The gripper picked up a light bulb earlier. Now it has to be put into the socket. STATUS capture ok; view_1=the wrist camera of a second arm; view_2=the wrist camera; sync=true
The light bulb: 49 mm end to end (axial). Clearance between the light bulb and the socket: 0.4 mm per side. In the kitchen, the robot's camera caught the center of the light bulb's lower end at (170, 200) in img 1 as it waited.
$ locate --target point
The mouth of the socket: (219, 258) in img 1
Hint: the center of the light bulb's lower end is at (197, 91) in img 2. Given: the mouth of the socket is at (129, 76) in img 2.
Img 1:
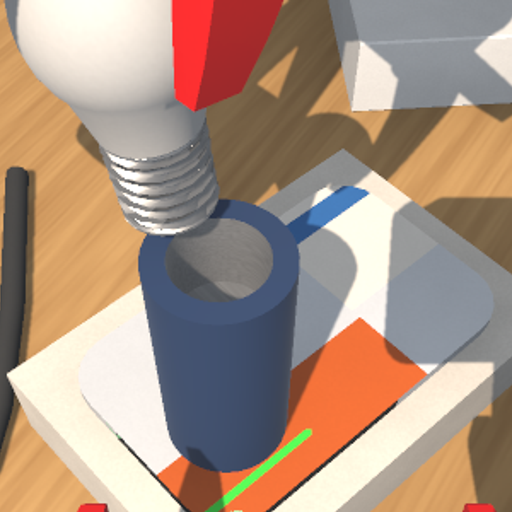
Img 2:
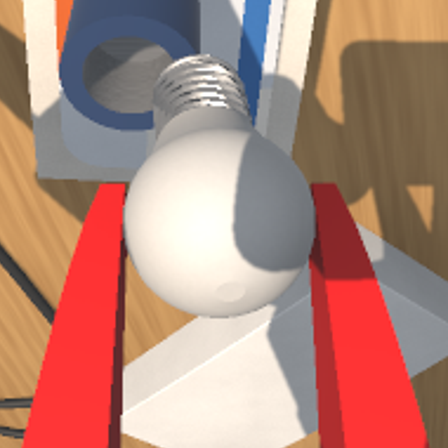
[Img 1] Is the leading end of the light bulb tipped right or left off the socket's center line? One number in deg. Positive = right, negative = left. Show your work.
Leading end at (170, 200)
30 mm back along its center line: (128, 39)
If it were straight, that would be at (151, 40)
The difference has a component of 23.6 px left
At about 7.48 px/mm, that's 23.6 / 7.48 = 3.2 mm
Its back end leans asin(3.2 / 30) = 6° that way, so its leading end points right
So: 6
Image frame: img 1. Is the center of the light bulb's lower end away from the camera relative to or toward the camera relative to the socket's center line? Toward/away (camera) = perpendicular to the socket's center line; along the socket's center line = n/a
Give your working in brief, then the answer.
Img 1: leading end at (170, 200), socket at (219, 258)
Img 2: leading end at (197, 91), socket at (129, 76)
Let g be the gap along the axis, d the offset away from img 1's camera, and s the offset to the right in img 1
s ≈ -7.1 mm
In img 1 it looks 9.8 mm out along the axis: 0.65 g + 0.76 d + 0.03 s = 9.8
In img 2 it looks 12.6 mm across the axis (right is positive): 0.85 d - 0.53 s = 12.6
Solving: g = 3.2 mm, d = 10.4 mm
So: Away
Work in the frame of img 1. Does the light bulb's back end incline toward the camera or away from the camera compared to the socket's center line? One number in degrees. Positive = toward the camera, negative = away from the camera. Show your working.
Leading end at (170, 200)
30 mm back along its center line: (128, 39)
If it were straight, that would be at (151, 40)
The difference has a component of 3.0 px away from the camera
At about 4.79 px/mm, that's 3.0 / 4.79 = 0.6 mm
Its back end leans asin(0.6 / 30) = 1° that way, so its leading end points toward the camera
So: -1
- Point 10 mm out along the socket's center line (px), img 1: (217, 216)
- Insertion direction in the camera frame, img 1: [-0.01, 0.50, 0.87]
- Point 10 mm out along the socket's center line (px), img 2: (126, 110)
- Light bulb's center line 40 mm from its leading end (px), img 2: (222, 244)
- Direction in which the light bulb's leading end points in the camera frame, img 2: [-0.08, -0.55, 0.83]
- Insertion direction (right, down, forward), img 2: [0.00, -0.60, 0.80]
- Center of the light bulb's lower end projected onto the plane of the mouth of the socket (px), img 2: (197, 81)
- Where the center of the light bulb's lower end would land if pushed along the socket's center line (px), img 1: (172, 214)
